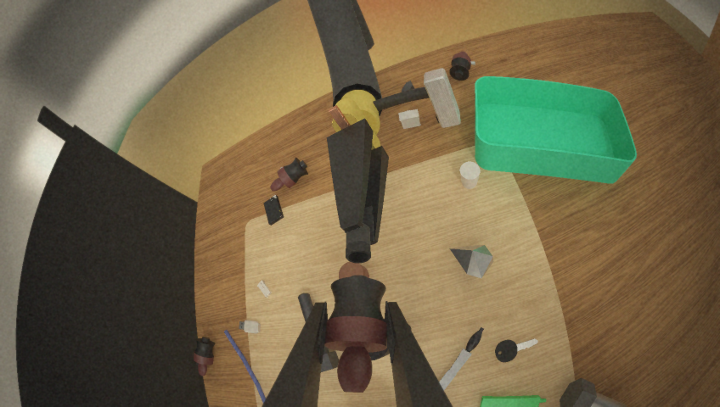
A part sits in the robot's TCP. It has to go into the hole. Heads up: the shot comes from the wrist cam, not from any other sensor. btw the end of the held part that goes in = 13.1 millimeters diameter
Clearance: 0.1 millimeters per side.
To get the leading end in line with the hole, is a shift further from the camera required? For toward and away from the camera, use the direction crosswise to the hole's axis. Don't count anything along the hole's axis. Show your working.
Leading end at (358, 279), hole at (358, 257)
Gap along the axis ≈ 21.8 mm
Pushed straight in, it lands at (358, 249)
Its miss has a component of 7.5 px nearer to the camera
Scale that way ≈ 0.81 px/mm
Offset = 7.5 / 0.81 = 9.3 mm
So: yes
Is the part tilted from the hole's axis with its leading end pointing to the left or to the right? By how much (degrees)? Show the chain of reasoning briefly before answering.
Leading end at (358, 279)
50 mm back along its center line: (354, 361)
If it were straight, that would be at (359, 361)
The difference has a component of 4.7 px to the left
At about 1.92 px/mm, that's 4.7 / 1.92 = 2.4 mm
Its rear end leans asin(2.4 / 50) = 3° that way, so its leading end points to the right
So: right, 3 deg
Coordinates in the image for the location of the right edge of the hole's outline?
(368, 257)
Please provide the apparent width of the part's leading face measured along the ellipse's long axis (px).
21 px
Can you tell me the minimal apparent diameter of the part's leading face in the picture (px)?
9 px
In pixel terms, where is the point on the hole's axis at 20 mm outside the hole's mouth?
(358, 283)
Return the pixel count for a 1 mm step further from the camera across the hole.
0.8
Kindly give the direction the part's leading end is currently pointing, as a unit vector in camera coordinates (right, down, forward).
[0.04, -0.74, 0.67]
